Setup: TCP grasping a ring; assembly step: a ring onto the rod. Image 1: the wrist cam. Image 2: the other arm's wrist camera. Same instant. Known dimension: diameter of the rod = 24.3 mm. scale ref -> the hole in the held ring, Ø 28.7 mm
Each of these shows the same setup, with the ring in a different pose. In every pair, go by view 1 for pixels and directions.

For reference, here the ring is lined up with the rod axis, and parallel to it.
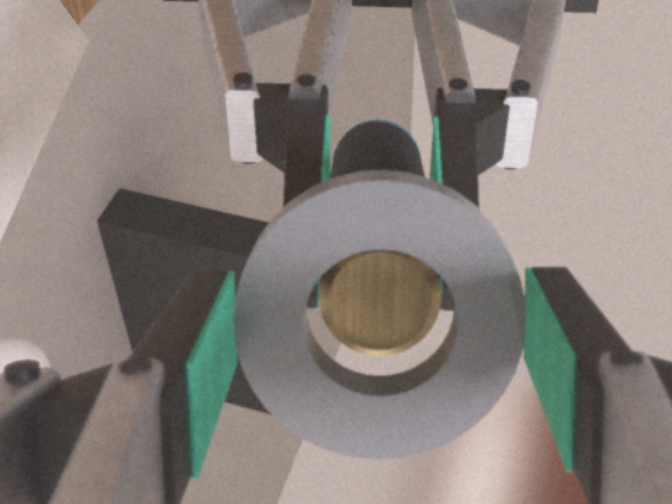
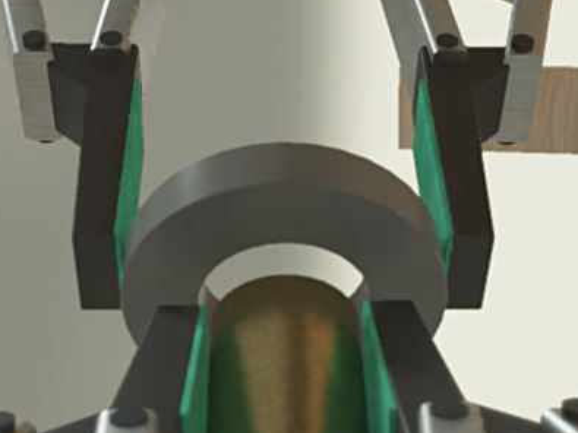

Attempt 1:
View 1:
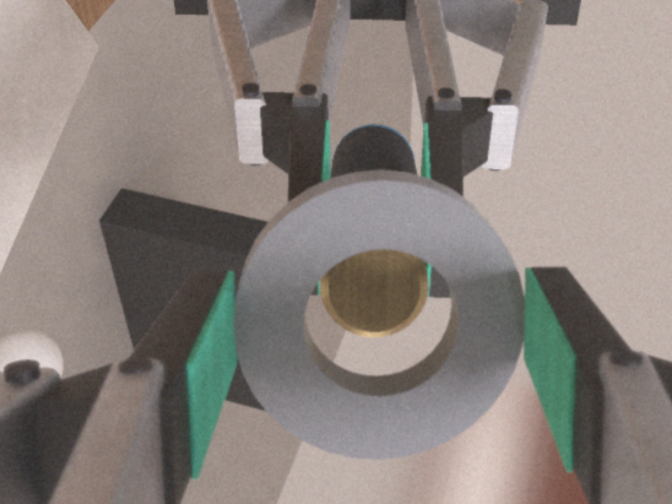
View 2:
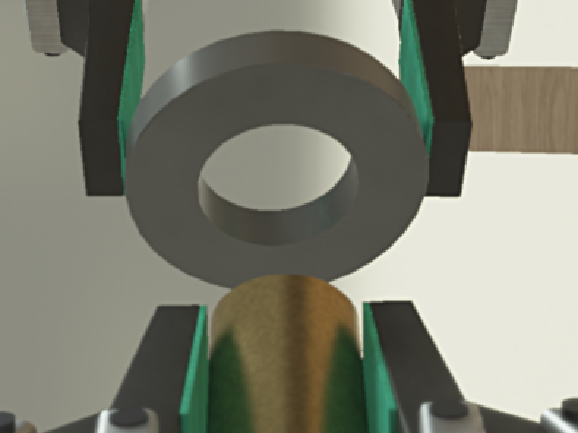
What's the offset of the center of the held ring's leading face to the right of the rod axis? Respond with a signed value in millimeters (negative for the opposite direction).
0.7
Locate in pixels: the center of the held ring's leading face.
(378, 306)
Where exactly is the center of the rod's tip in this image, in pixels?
(374, 288)
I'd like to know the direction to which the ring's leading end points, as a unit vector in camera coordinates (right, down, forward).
[-0.09, -0.19, 0.98]
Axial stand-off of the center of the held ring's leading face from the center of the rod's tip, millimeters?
26.2 mm

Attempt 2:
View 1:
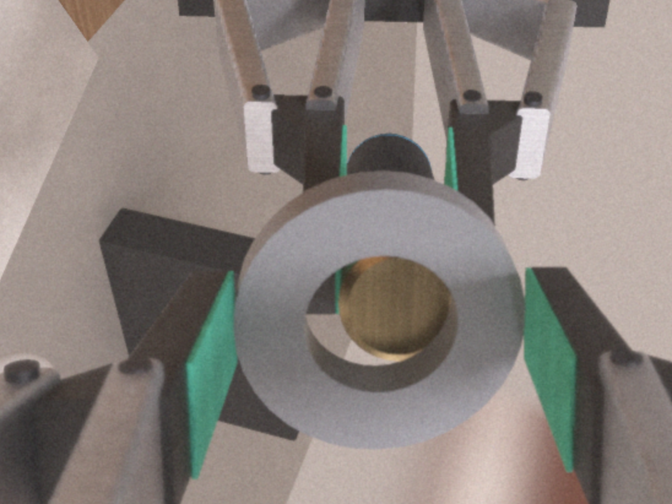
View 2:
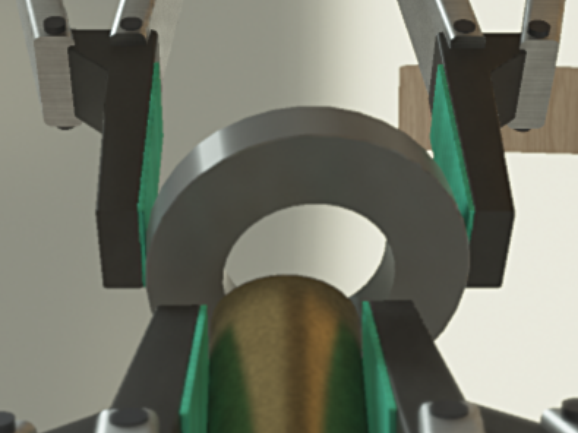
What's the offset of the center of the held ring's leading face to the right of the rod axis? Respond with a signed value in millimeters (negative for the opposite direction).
-4.0
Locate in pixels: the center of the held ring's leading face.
(377, 301)
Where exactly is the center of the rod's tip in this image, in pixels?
(398, 307)
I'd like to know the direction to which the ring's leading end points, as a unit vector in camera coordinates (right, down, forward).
[-0.10, -0.34, 0.94]
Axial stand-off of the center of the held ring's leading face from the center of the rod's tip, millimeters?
5.9 mm

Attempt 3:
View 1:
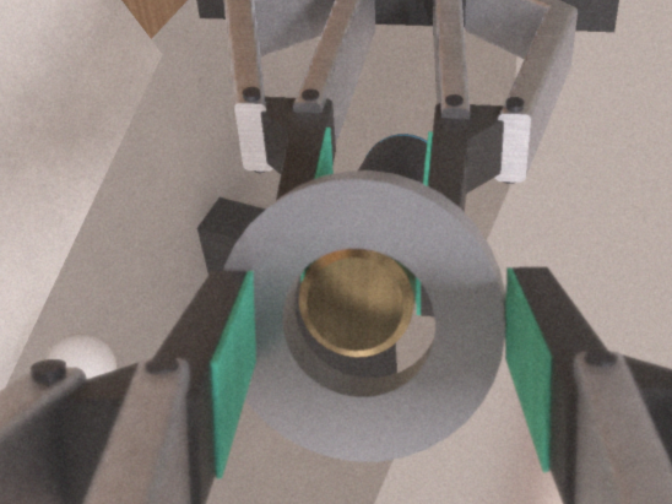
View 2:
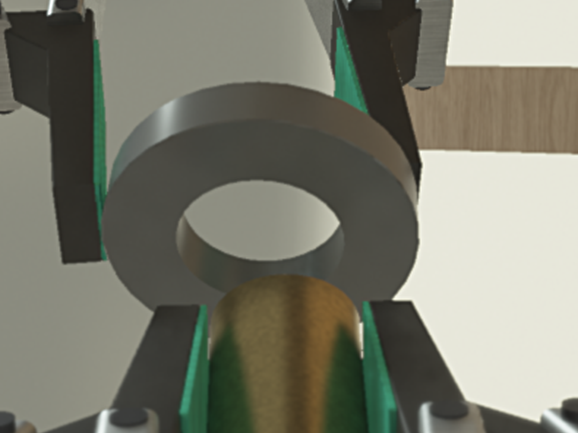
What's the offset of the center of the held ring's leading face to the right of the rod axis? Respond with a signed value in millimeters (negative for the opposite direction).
2.4
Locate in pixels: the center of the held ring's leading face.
(366, 307)
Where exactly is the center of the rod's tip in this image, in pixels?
(354, 304)
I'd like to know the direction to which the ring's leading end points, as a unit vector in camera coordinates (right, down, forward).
[0.12, -0.15, 0.98]
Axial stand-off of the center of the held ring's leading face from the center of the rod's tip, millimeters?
13.4 mm
